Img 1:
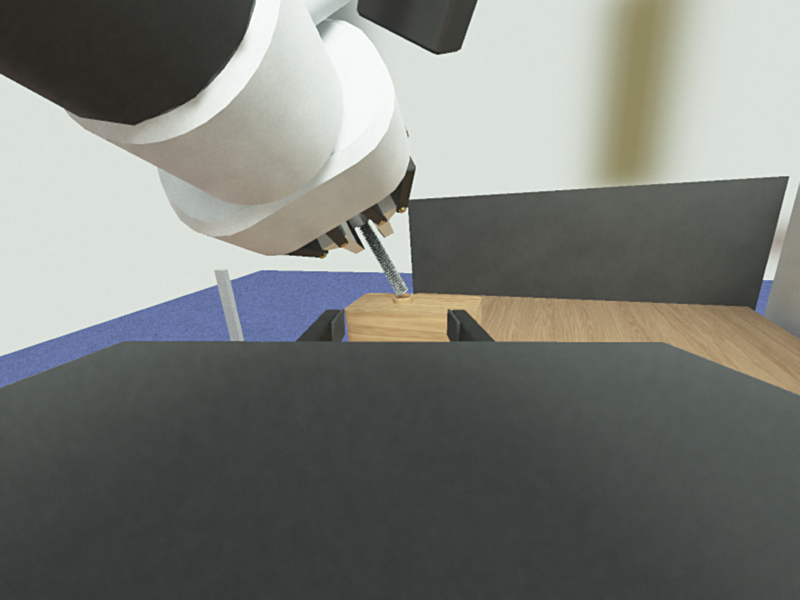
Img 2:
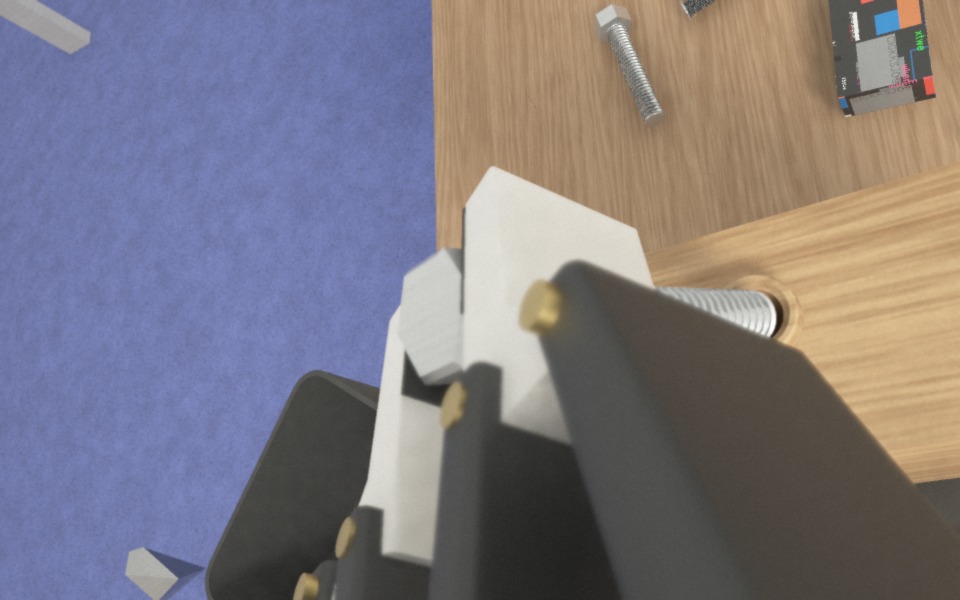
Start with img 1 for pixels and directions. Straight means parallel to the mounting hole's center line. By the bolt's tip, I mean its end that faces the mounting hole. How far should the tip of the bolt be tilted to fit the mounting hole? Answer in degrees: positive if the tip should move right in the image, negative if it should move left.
-25°
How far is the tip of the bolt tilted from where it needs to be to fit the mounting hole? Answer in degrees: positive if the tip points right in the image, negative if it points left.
+25°
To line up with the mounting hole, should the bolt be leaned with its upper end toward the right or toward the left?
Its upper end should be leaned toward the right.
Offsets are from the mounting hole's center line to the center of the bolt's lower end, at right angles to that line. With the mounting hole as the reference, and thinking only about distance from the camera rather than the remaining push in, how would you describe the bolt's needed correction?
Further from the camera
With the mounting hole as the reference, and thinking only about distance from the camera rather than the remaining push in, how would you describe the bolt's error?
Closer to the camera than the target
